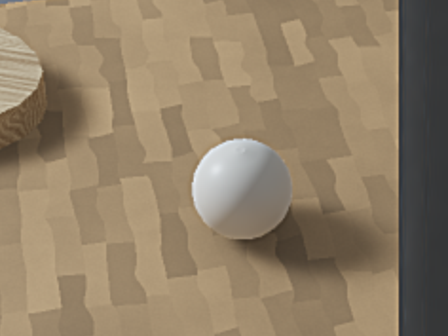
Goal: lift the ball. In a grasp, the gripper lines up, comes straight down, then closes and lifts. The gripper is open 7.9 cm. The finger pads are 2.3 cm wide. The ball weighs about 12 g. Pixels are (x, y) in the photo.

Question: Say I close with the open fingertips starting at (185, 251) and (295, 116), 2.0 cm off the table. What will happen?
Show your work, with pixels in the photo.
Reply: Way in: clear.
The fingers overlap it by 1.4 cm from their tips.
Width at the pads: 3.2 cm
Once gripped, the pads press on it about 10° from head-on.
Weight: about 12 g
Center of mass: (242, 189), 0.0 cm horizontally from the middle of where it's gripped
The pads can hold that.
Answer: It's held firmly, and lifts cleanly.
